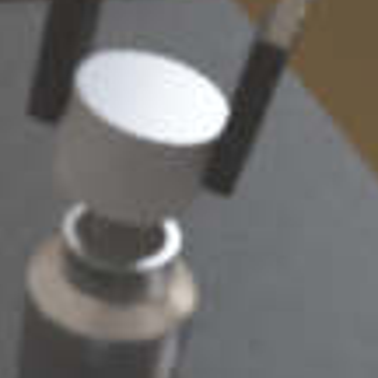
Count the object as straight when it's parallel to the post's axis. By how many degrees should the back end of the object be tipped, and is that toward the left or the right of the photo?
6°, toward the left.
